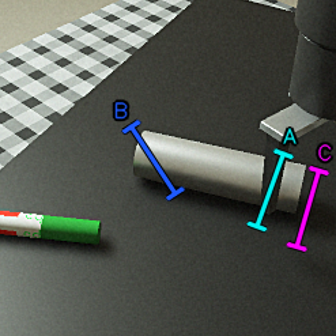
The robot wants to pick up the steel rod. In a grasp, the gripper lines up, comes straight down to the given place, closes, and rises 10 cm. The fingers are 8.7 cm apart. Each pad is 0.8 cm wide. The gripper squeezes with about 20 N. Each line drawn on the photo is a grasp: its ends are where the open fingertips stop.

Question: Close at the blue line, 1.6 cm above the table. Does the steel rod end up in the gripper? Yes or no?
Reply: No
